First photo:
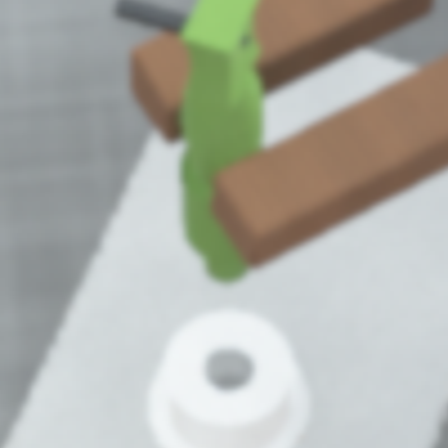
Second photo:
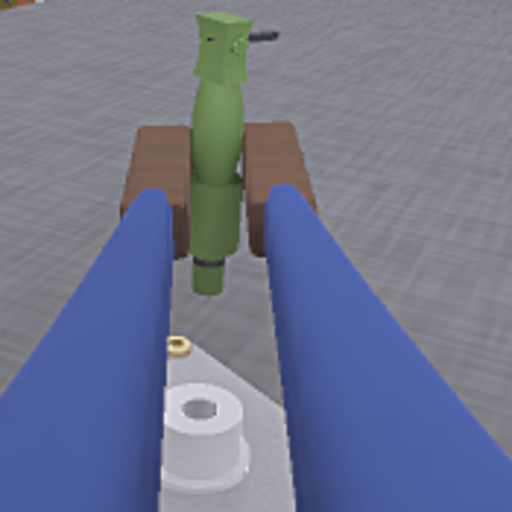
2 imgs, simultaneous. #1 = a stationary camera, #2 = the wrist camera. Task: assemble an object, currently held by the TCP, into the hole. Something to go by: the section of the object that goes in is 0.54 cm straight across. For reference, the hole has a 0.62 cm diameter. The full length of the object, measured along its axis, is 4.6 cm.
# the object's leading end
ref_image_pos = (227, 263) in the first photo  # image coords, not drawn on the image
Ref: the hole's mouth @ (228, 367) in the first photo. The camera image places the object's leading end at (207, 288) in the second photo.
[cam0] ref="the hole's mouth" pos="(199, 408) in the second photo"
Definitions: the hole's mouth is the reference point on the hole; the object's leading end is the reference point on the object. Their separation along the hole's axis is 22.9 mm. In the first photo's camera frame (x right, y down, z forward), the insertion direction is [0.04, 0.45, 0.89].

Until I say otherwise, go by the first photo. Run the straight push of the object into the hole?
Yes. It's lined up and straight, so push it straight in.
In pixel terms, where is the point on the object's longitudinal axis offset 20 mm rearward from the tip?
(224, 162)
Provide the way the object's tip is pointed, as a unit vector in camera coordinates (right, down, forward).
[0.04, 0.45, 0.89]
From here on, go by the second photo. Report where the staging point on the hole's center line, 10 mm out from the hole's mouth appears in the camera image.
(202, 356)
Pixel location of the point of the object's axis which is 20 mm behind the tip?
(214, 175)
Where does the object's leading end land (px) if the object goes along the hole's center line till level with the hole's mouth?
(199, 409)
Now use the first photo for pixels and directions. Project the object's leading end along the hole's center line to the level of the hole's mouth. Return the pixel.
(229, 365)
